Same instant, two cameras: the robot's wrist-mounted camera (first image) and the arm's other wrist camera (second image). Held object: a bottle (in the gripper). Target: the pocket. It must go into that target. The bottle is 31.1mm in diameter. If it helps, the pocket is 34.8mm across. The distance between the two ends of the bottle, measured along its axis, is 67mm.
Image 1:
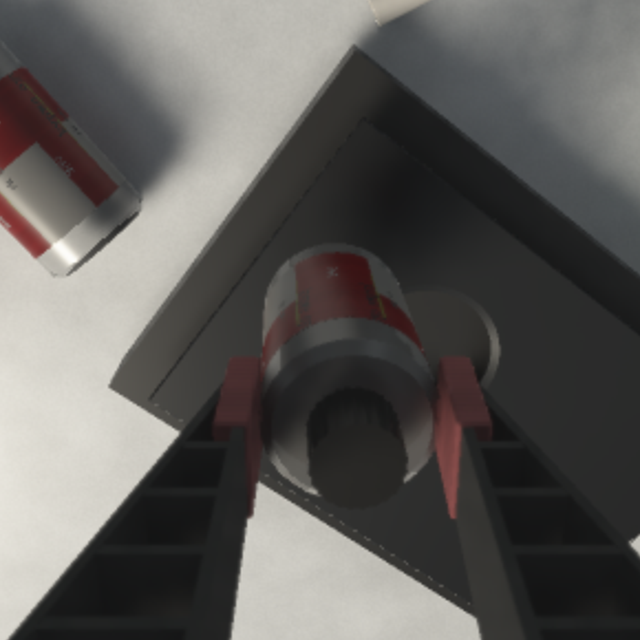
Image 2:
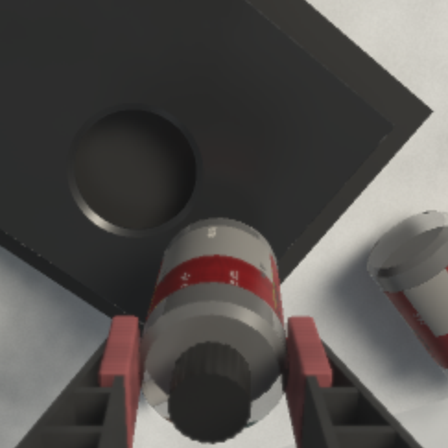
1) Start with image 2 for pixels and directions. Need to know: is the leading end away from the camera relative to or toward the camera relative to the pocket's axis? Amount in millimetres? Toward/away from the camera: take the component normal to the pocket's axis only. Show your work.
Image 2: leading end at (219, 270), pocket at (135, 172)
Image 1: leading end at (333, 306), pocket at (424, 355)
Let g be the gap along the axis, d the offset away from image 2's camera, and s the offset to the right in image 2
s ≈ 25.4 mm
In image 2 it looks 17.7 mm out along the axis: 0.26 g + 0.94 d - 0.23 s = 17.7
In image 1 it looks -15.4 mm out along the axis: 0.43 g - 0.85 d - 0.3 s = -15.4
Solving: g = 20.3 mm, d = 19.4 mm
=> away, 19.4 mm
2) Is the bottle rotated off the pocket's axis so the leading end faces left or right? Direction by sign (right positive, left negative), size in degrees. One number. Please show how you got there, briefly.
Leading end at (219, 270)
50 mm back along its center line: (212, 362)
If it were straight, that would be at (226, 363)
The difference has a component of 13.4 px left
At about 4.85 px/mm, that's 13.4 / 4.85 = 2.8 mm
Its tail end leans asin(2.8 / 50) = 3° that way, so its leading end points right
=> 3
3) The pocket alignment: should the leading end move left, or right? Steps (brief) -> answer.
Leading end at (219, 270), pocket at (135, 172)
Gap along the axis ≈ 20.0 mm
Pushed straight in, it lands at (217, 244)
Its miss has a component of 87.8 px right
Scale that way ≈ 3.46 px/mm
Offset = 87.8 / 3.46 = 25.4 mm
=> left
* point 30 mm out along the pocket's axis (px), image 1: (437, 412)
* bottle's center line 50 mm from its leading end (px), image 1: (350, 413)
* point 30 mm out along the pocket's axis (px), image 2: (125, 204)
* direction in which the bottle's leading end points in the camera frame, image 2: [0.06, -0.41, 0.91]
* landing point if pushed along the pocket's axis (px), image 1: (333, 276)
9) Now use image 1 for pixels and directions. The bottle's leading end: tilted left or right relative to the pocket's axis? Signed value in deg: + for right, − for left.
-3
